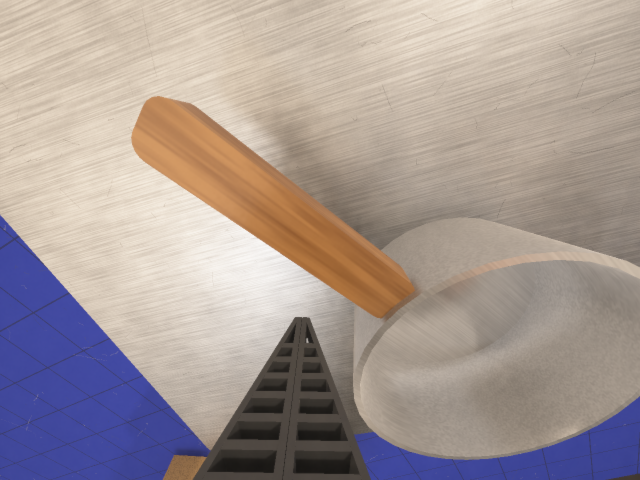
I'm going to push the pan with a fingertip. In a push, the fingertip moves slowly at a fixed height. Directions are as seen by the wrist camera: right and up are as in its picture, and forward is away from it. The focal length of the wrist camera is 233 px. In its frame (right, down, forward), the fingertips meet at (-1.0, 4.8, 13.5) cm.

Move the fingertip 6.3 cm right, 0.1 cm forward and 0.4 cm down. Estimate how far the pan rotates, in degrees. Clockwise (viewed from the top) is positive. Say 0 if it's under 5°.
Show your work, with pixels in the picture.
The push goes from (302, 323) to (410, 330).
In the picture, it goes mostly right.
The center of mass is at (452, 318). Projected to the push's height, it's at (463, 334).
The push's line passes through the center of mass.
Pushing right, through the center of mass, slides it with almost no turn.
Answer: 0
